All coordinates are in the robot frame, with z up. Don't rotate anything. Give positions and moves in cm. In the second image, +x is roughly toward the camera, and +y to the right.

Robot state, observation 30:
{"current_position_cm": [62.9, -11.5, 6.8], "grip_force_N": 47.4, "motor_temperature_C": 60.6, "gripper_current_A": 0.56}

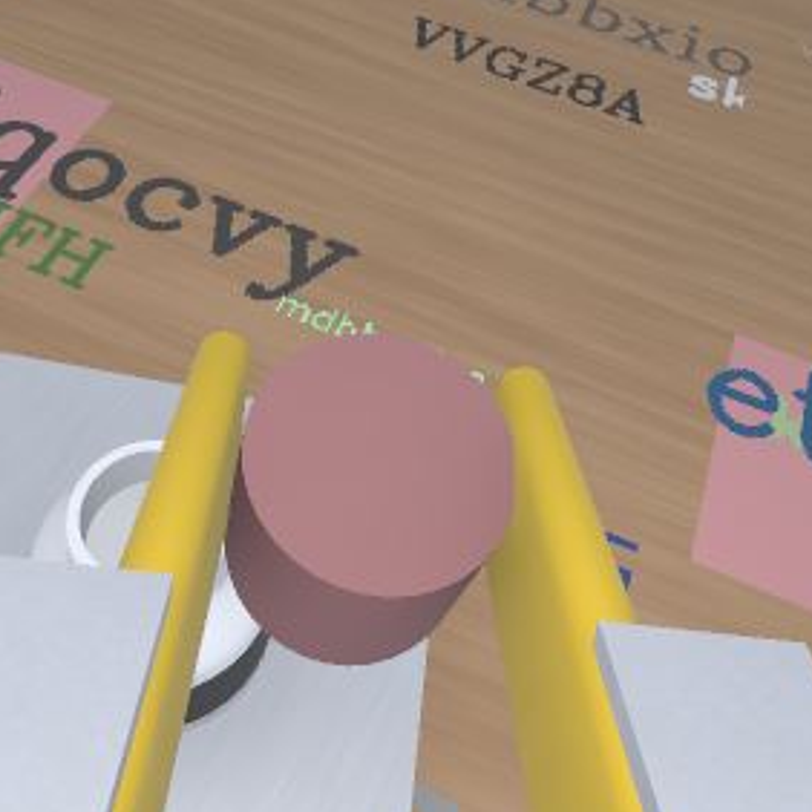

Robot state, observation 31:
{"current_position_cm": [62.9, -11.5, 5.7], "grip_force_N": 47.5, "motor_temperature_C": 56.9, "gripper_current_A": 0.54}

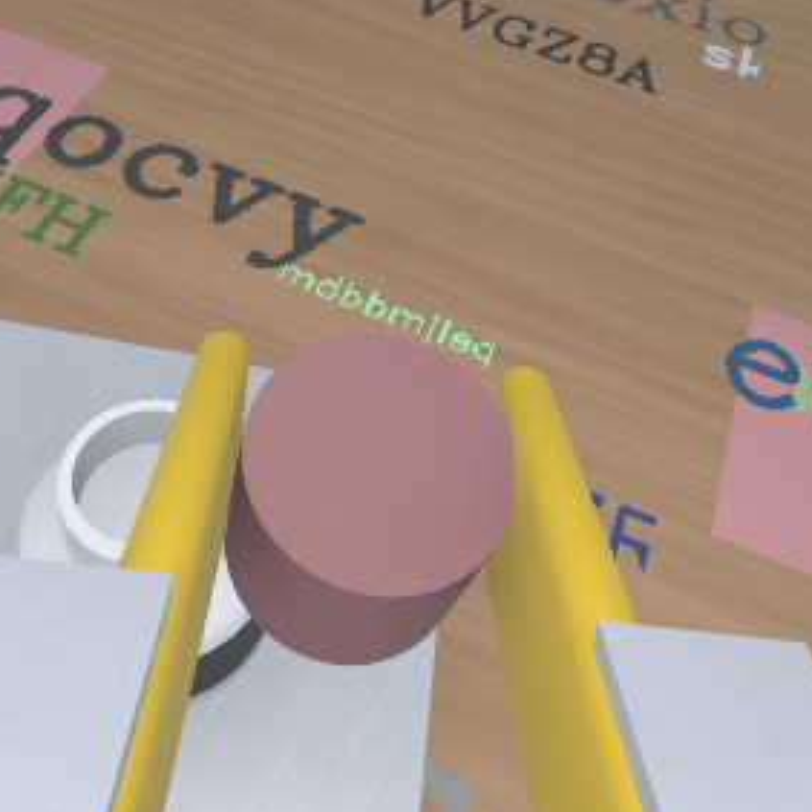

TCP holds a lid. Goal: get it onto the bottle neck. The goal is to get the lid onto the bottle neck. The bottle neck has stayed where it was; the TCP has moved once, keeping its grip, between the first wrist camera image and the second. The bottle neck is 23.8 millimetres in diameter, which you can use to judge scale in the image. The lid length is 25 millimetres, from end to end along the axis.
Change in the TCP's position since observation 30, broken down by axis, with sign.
[0.0, 0.0, -1.1]

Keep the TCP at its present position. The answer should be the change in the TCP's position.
[0.0, 0.0, 0.0]

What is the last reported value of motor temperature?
56.9 C

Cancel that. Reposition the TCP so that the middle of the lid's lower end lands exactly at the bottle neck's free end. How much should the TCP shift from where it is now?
[-0.6, -2.7, -0.3]
